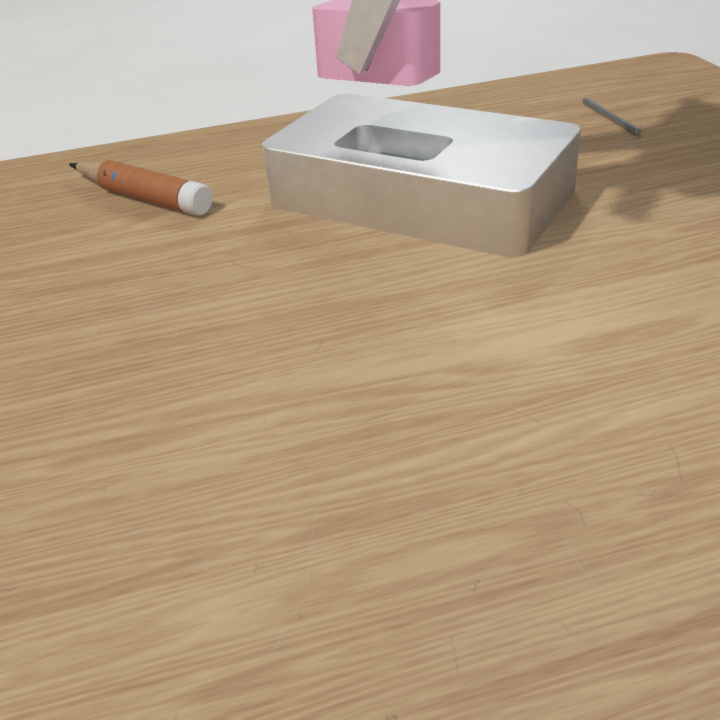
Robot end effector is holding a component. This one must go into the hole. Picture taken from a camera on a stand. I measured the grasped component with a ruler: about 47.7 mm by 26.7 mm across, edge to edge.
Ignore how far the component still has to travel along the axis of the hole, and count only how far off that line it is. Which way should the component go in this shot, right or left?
It should go right.
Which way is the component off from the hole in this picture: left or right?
left
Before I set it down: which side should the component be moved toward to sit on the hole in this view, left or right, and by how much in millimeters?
Right, 4.8 millimeters
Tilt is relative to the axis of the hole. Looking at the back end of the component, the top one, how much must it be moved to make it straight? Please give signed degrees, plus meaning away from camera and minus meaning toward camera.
-4°
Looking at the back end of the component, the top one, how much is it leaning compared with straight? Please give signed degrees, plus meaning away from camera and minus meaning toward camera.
+4°
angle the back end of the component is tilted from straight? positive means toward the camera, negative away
-4°
